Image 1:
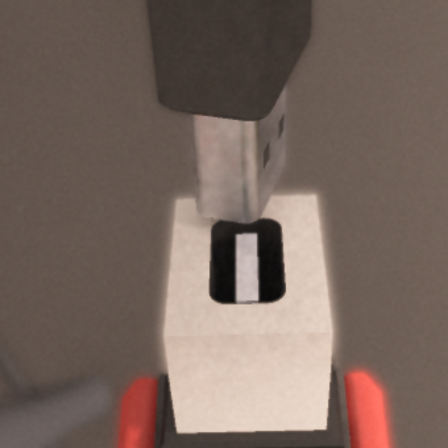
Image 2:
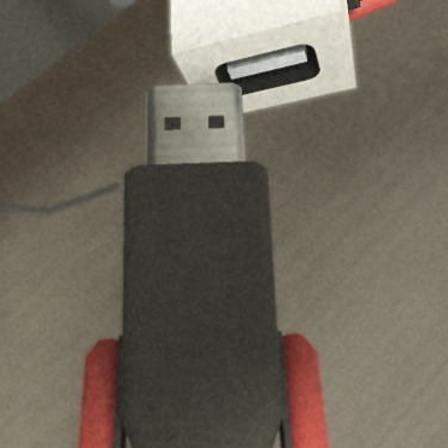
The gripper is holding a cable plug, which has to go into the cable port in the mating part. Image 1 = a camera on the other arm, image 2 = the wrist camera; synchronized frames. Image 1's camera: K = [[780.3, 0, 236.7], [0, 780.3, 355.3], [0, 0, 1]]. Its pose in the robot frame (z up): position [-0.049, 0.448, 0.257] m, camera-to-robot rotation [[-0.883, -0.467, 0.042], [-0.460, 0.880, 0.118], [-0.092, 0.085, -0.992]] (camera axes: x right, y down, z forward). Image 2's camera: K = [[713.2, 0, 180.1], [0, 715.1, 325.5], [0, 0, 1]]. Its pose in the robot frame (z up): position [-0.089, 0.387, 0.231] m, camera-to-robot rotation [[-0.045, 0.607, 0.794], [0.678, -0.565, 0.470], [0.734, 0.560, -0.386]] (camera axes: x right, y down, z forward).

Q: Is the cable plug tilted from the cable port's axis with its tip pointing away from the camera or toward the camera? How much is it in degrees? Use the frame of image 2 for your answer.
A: 0°

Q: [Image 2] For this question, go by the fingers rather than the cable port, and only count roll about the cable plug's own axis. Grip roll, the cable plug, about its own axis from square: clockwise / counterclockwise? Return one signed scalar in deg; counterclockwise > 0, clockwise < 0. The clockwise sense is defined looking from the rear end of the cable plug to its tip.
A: 0

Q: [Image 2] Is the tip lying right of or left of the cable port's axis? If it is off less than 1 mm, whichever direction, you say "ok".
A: Left

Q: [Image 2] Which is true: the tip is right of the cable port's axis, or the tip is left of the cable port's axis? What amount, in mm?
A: Left, 9 mm

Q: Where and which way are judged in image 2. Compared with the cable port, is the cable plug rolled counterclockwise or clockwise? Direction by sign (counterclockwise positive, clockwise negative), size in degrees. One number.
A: -17

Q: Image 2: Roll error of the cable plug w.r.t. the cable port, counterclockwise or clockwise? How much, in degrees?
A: Clockwise, 17°

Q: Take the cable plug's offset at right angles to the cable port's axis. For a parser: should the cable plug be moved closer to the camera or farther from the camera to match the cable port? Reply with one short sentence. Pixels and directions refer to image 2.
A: It should be moved closer to the camera.

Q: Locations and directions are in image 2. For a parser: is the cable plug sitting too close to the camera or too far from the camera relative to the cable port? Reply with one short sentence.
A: It is too far from the camera.

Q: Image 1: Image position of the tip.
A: (242, 187)

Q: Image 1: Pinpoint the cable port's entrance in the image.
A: (246, 258)

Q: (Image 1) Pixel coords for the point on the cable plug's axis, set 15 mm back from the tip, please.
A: (237, 25)

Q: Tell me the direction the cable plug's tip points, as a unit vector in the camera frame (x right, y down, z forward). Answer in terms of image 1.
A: [0.04, 0.69, 0.72]

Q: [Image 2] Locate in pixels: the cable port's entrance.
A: (267, 71)

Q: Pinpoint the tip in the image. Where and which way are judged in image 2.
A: (194, 99)

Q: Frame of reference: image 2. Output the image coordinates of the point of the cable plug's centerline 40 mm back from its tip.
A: (202, 440)

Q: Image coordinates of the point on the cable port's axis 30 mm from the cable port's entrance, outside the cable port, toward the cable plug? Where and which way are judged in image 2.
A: (283, 322)

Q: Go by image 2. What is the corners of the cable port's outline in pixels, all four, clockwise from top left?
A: (210, 66), (312, 40), (322, 76), (226, 98)

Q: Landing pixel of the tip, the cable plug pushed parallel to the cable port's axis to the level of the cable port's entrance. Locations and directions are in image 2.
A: (193, 90)

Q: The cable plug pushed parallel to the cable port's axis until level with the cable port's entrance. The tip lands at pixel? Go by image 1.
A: (243, 197)

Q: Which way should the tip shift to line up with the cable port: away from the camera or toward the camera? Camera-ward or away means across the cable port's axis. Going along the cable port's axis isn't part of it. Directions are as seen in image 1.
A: Toward

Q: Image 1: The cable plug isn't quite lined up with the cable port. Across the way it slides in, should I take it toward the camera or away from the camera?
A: toward
